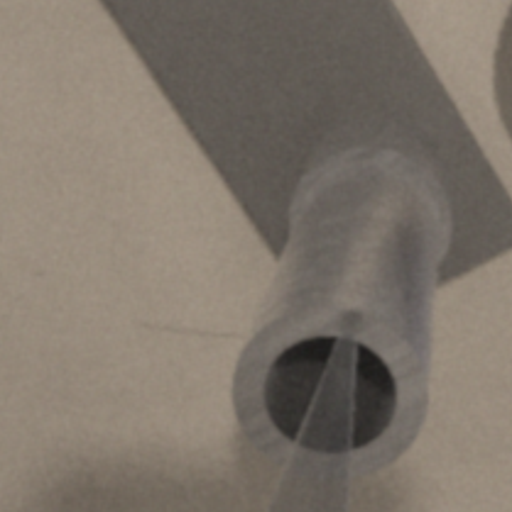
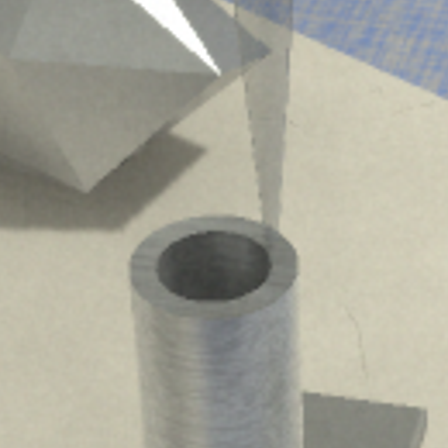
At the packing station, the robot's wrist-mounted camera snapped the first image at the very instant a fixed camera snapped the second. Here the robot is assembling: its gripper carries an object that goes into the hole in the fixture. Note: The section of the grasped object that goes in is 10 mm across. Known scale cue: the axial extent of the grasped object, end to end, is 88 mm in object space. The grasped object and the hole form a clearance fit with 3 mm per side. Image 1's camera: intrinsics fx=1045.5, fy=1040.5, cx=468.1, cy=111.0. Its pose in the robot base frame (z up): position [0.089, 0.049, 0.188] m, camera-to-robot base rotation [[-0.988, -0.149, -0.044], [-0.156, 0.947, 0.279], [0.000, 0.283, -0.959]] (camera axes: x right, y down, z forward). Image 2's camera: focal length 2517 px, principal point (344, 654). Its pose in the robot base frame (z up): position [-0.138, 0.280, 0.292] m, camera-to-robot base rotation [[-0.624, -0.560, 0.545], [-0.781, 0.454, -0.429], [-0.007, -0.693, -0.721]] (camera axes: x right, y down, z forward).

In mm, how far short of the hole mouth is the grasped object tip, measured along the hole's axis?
1 mm
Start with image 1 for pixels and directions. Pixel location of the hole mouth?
(330, 395)
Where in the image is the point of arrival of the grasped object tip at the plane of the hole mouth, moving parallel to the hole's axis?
(349, 329)
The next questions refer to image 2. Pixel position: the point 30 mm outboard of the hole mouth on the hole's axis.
(203, 81)
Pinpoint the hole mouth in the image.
(213, 266)
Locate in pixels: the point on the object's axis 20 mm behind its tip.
(267, 116)
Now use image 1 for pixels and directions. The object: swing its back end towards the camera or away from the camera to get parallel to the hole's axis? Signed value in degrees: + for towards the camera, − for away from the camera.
0
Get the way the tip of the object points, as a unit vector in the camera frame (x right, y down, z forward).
[0.00, -0.28, 0.96]
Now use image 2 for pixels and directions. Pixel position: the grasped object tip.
(271, 237)
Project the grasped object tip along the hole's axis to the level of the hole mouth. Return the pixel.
(271, 244)
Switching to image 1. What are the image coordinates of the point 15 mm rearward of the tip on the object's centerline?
(332, 405)
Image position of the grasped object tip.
(348, 334)
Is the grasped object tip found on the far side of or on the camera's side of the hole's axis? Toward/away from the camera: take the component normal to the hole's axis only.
camera's side
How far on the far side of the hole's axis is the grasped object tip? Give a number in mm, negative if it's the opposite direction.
-9
